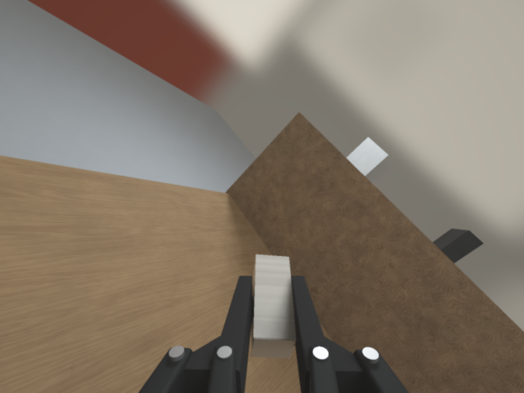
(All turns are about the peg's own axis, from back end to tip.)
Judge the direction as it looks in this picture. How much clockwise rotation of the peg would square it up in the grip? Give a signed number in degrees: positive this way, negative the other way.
-7
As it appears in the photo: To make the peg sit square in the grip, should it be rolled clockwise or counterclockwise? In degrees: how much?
7° counterclockwise
